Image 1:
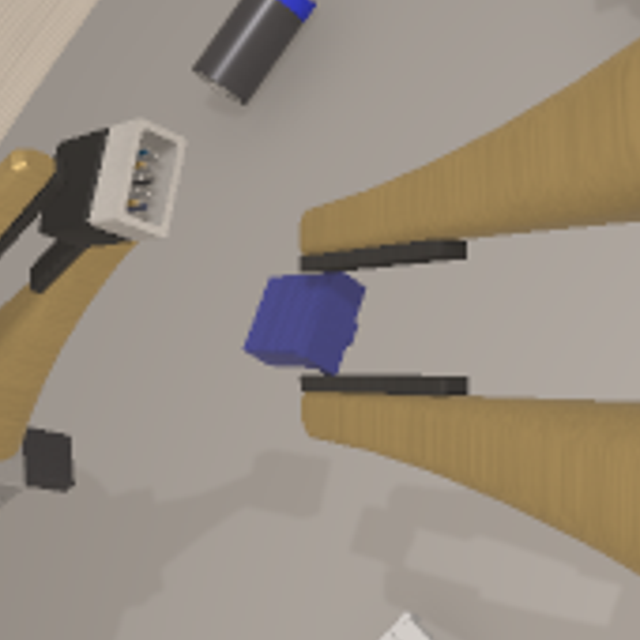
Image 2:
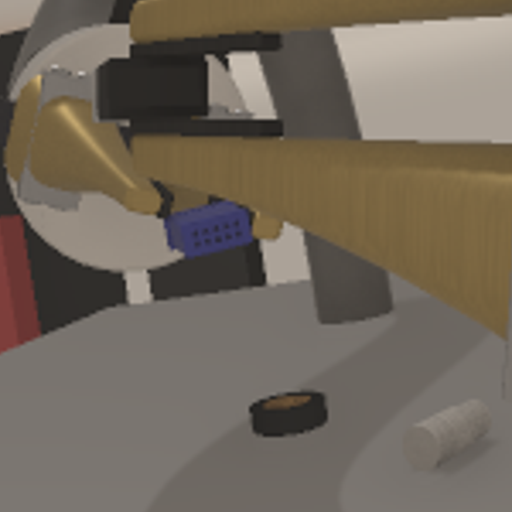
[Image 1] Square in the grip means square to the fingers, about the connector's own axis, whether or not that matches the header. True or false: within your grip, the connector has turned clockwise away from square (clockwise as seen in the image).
True
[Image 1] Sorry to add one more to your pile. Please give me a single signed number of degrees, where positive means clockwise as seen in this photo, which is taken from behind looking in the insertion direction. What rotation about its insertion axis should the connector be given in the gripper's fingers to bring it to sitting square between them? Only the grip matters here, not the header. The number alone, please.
-25
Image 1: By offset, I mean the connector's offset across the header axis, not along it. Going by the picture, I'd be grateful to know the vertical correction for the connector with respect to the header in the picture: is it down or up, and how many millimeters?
Up, 23.5 mm
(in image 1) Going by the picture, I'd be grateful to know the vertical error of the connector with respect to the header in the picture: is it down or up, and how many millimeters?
Down, 23.5 mm
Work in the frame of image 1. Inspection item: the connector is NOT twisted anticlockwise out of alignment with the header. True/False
True
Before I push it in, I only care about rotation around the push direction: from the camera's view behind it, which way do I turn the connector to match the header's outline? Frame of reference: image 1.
Counterclockwise
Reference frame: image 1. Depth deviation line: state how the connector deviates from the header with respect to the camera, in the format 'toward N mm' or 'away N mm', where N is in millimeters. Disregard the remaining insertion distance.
away 18.5 mm
